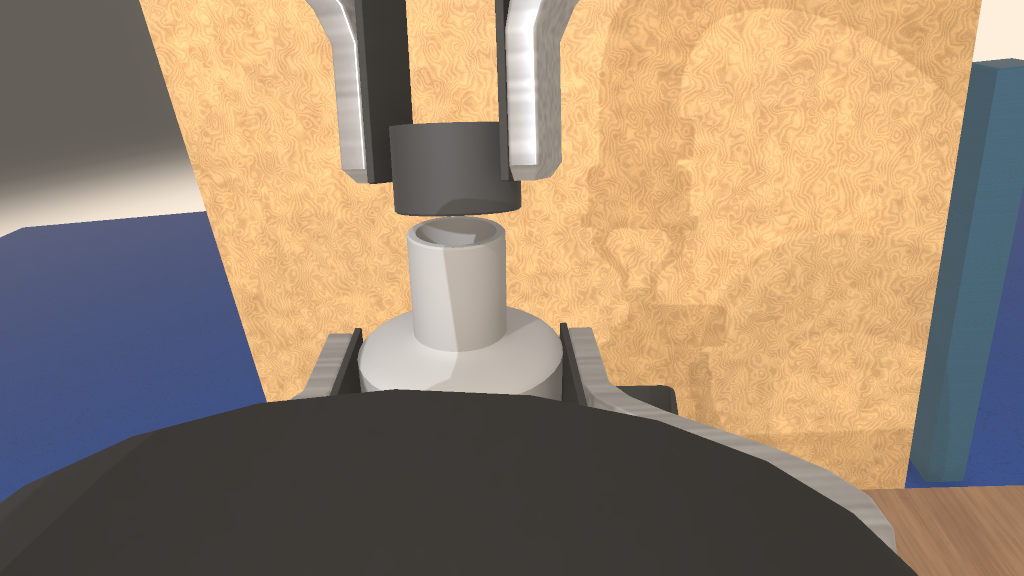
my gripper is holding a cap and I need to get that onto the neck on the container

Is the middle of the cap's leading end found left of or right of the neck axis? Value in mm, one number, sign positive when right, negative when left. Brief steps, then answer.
Leading end at [458, 210], neck at [456, 230]
Gap along the axis ≈ 3.9 mm
Pushed straight on, it lands at [459, 236]
Its miss has a component of 3.3 px right
Scale that way ≈ 6.9 px/mm
Offset = 3.3 / 6.9 = 0.5 mm
So: 0.5

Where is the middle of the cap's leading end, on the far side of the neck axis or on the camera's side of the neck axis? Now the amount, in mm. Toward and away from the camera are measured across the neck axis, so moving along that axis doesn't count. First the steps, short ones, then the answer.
Leading end at [458, 210], neck at [456, 230]
Gap along the axis ≈ 3.9 mm
Pushed straight on, it lands at [459, 236]
Its miss has a component of 5.4 px towards the camera
Scale that way ≈ 2.3 px/mm
Offset = 5.4 / 2.3 = 2.3 mm
So: camera's side, 2.3 mm

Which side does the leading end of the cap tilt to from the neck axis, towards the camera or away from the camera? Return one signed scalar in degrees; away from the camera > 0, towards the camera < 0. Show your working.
If it were straight, the cap would be seen about 72° from end-on
It's seen about 85° from end-on
Its tail end leans 85 - 72 = 13° away from the camera, so its leading end points towards the camera
So: -13
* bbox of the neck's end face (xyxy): [406, 215, 505, 248]
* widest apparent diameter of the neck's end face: 99 px
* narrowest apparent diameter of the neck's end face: 33 px
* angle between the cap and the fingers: 0°
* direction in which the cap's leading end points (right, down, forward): [0.03, 0.98, 0.20]
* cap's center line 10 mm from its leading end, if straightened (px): [455, 139]
